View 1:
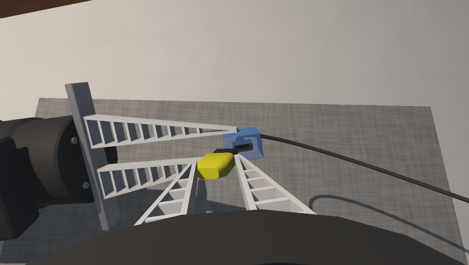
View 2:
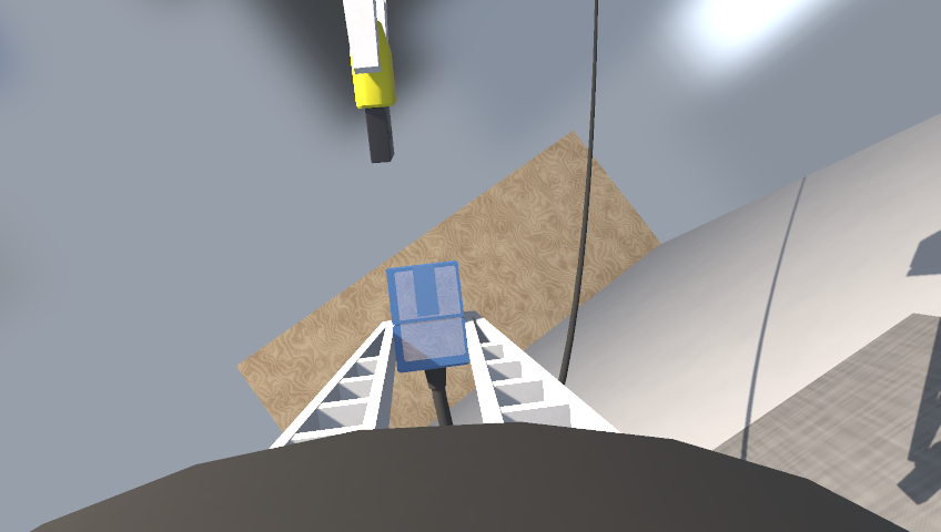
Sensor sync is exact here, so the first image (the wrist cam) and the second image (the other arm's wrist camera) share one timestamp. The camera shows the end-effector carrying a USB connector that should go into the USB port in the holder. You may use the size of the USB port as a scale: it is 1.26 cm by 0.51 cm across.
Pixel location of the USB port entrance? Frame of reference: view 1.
(243, 148)
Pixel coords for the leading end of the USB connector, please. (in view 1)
(227, 152)
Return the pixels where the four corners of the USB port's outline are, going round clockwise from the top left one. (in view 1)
(233, 146), (252, 142), (253, 150), (234, 153)
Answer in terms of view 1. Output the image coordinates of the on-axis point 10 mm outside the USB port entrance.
(245, 152)
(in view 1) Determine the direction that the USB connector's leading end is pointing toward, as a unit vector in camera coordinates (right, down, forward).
[0.28, -0.26, 0.92]
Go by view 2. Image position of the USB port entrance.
(423, 266)
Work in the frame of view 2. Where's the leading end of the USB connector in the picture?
(383, 159)
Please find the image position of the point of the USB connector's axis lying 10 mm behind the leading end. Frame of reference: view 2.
(378, 114)
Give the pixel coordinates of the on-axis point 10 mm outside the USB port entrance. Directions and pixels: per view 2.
(418, 227)
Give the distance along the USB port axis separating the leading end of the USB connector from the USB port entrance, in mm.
25
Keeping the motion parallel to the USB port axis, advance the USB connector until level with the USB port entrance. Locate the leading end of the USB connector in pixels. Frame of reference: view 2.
(395, 267)
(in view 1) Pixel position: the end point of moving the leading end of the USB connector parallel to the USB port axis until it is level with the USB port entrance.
(225, 141)
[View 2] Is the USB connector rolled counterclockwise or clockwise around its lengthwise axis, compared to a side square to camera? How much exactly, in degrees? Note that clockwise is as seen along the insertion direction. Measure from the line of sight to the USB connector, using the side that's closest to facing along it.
5.4 degrees clockwise
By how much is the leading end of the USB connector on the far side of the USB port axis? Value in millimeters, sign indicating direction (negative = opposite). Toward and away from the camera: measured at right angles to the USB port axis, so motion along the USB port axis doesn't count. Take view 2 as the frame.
-10
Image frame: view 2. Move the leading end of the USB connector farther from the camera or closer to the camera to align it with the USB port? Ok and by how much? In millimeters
10 mm farther
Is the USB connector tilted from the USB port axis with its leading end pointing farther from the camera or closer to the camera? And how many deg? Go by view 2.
21.1 degrees farther
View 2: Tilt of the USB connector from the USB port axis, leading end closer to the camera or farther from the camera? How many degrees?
21.1 degrees farther
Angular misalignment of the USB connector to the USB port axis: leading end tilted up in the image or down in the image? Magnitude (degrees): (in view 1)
4.6 degrees up
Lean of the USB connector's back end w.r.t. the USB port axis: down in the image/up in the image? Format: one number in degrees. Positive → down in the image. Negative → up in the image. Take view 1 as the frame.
4.6
